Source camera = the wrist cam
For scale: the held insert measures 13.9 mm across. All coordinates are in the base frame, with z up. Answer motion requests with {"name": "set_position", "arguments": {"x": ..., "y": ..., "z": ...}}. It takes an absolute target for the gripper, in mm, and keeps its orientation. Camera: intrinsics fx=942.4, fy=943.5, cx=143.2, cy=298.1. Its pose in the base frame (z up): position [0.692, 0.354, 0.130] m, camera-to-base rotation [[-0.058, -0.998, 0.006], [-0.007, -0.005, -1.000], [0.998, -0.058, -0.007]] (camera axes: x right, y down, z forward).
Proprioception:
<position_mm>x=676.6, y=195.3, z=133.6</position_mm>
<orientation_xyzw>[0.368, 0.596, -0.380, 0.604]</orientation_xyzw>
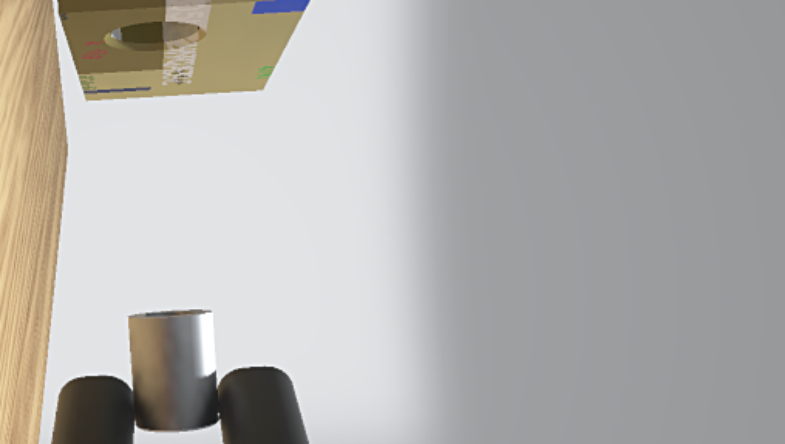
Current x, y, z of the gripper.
x=676.6, y=195.3, z=133.6
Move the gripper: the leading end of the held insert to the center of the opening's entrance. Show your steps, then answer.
Now at x=676.6, y=195.3, z=133.6
Move by x=43.9, y=4.4, z=0.1
x: 676.6 + 43.9 = 720.5
y: 195.3 + 4.4 = 199.7
z: 133.6 + 0.1 = 133.7
Answer: {"name": "set_position", "arguments": {"x": 720.5, "y": 199.7, "z": 133.7}}
